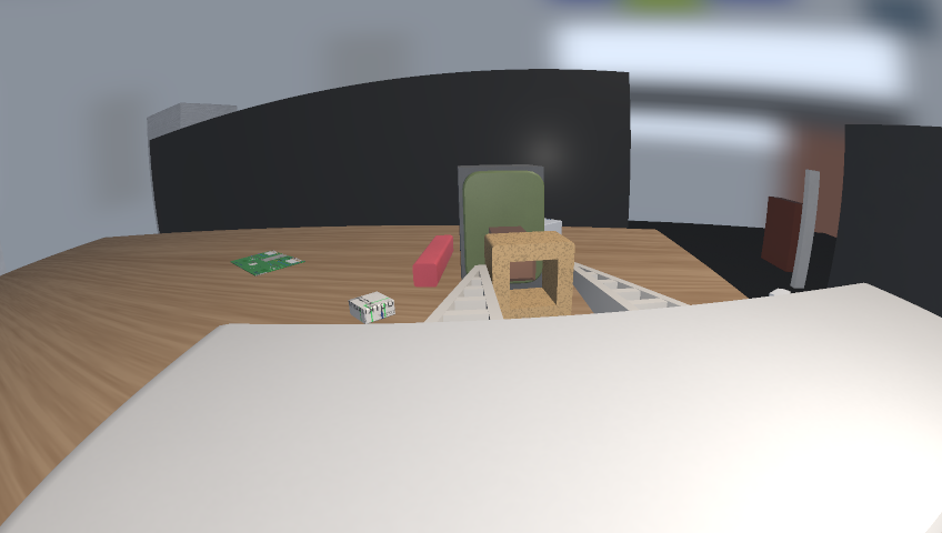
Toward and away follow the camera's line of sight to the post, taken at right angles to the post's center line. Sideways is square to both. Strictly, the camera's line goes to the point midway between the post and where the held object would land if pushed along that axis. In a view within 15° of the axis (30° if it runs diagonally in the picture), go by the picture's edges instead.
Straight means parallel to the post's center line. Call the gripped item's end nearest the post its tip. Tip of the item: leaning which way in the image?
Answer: Left
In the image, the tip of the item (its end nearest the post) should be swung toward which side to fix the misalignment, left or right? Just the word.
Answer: right
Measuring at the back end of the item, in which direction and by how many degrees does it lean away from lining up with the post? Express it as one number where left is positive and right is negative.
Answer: -3°
